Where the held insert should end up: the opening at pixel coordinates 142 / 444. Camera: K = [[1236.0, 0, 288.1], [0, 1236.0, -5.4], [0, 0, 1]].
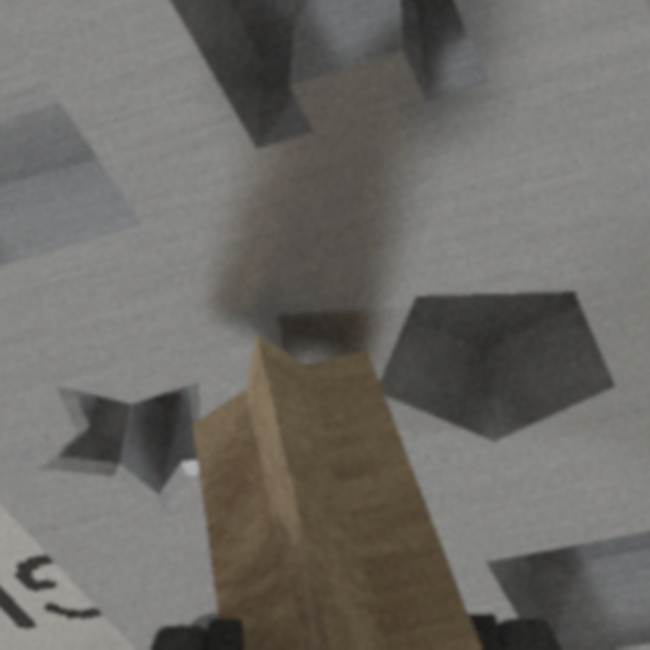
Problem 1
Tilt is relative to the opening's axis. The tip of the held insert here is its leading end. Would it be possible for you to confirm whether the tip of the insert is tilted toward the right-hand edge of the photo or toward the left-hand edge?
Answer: It is tilted toward the left-hand edge.
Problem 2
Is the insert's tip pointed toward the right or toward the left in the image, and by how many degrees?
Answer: Toward the left, 10°
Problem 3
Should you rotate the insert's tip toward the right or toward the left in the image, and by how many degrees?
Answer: Toward the right, 10°
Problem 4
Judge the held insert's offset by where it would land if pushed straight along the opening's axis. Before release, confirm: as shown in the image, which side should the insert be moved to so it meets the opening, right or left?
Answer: Left
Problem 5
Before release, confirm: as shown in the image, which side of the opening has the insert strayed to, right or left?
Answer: Right
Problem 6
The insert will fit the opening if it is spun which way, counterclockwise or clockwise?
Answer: counterclockwise
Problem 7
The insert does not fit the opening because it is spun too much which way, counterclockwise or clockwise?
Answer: clockwise
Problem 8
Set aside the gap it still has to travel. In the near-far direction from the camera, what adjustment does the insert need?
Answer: Move it farther from the camera.
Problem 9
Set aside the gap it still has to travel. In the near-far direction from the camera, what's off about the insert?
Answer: It's too near the camera.
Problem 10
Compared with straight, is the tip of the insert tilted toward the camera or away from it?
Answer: The tip is tilted 19° away from the camera.
